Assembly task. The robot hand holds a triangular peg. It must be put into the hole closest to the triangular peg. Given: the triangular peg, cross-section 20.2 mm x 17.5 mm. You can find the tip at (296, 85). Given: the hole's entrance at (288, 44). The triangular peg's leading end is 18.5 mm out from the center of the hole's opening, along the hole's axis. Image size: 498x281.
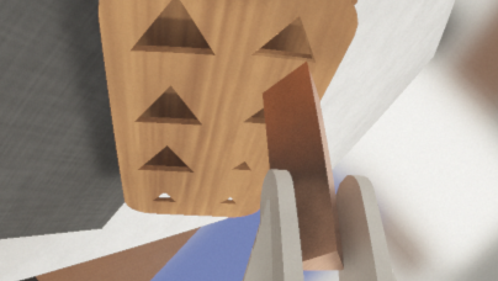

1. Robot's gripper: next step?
It's lined up and straight, so slide it straight in.
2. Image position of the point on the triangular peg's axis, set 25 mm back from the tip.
(306, 151)
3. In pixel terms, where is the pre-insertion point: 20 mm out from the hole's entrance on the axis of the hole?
(296, 88)
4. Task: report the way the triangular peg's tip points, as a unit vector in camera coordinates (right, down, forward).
[0.03, -0.91, 0.42]
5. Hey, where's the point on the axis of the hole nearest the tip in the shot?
(296, 85)
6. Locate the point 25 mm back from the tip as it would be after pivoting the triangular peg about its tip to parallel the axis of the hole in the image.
(306, 151)
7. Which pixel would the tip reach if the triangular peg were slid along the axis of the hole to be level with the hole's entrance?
(288, 44)
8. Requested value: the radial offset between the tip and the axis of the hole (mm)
0
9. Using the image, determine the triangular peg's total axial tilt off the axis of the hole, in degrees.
0.0
